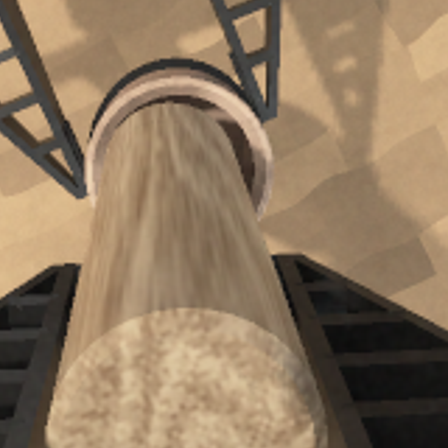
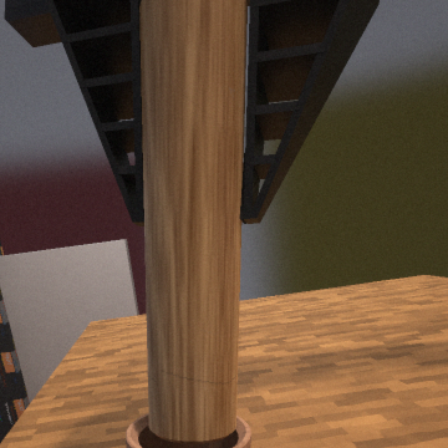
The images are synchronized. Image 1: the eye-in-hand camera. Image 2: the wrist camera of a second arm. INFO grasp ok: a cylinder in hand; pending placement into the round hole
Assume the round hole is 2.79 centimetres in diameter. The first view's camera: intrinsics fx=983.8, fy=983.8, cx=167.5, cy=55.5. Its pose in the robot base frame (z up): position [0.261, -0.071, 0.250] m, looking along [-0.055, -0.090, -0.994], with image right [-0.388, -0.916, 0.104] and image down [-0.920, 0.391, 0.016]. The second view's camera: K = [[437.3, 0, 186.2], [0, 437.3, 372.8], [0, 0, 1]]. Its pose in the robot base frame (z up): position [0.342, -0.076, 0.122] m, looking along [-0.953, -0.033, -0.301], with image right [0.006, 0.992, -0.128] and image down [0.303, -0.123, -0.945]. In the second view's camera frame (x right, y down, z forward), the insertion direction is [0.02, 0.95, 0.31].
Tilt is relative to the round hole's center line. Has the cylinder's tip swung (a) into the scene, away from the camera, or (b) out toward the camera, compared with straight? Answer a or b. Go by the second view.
b
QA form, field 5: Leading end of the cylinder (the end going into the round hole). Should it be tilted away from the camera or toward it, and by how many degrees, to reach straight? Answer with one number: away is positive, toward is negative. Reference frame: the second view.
4.4°
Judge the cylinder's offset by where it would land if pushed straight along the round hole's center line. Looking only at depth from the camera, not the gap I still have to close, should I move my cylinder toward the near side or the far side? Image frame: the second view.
Toward the far side.
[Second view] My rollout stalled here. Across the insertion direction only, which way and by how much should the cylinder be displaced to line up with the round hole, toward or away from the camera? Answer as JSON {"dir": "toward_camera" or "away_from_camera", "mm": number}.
{"dir": "away_from_camera", "mm": 1.9}
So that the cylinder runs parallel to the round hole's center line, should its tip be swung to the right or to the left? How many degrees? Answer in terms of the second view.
right, 1.3°
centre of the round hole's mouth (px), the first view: [179, 171]
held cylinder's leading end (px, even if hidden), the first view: [169, 165]
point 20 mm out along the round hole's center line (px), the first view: [181, 192]
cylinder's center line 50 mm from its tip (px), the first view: [175, 256]
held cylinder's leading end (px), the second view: [192, 428]
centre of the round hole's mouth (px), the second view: [188, 429]
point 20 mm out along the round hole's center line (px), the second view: [186, 359]
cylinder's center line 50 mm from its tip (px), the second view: [192, 236]
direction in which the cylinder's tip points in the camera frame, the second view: [0.00, 0.97, 0.24]
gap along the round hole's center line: 1.0 mm
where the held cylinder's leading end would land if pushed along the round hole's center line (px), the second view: [192, 432]
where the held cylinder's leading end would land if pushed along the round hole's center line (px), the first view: [169, 164]
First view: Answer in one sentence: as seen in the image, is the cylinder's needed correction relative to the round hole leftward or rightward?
Its needed correction is rightward.
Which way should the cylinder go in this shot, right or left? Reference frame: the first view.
It should go right.
